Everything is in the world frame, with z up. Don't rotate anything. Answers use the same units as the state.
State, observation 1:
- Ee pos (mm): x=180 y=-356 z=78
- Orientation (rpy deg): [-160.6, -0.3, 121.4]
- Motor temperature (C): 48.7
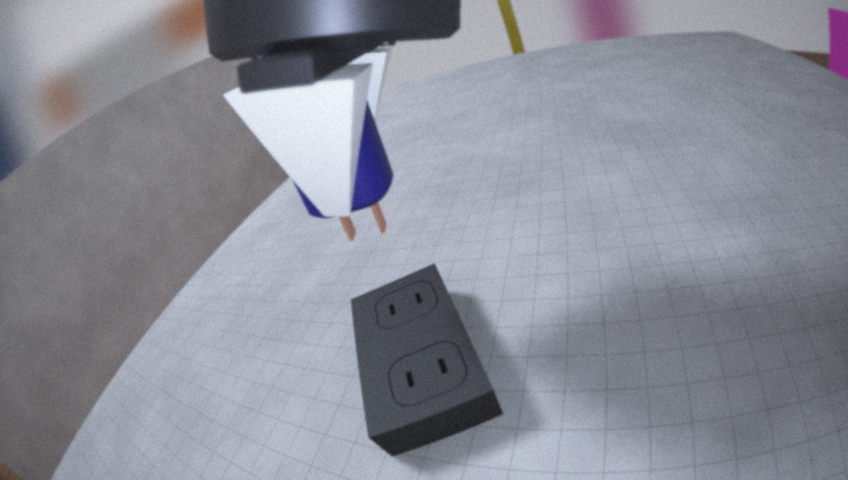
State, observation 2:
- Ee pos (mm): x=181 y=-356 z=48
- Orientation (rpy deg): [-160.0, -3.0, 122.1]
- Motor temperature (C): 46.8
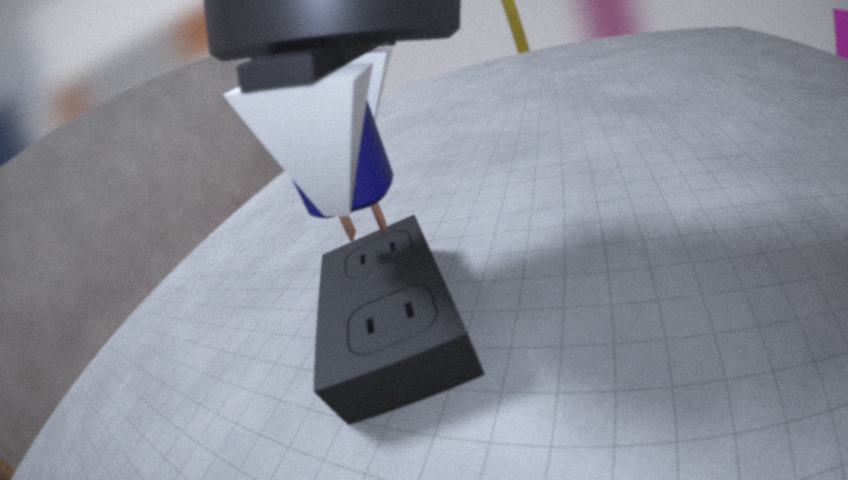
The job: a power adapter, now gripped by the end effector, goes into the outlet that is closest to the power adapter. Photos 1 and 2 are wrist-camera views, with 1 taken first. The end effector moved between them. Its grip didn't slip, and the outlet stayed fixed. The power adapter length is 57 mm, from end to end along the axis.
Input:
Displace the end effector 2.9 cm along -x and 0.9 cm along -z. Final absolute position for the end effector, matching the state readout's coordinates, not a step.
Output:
x=152 y=-356 z=39
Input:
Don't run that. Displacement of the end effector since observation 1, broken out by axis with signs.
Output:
x=1 y=0 z=-30
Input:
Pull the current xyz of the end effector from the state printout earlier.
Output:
x=181 y=-356 z=48
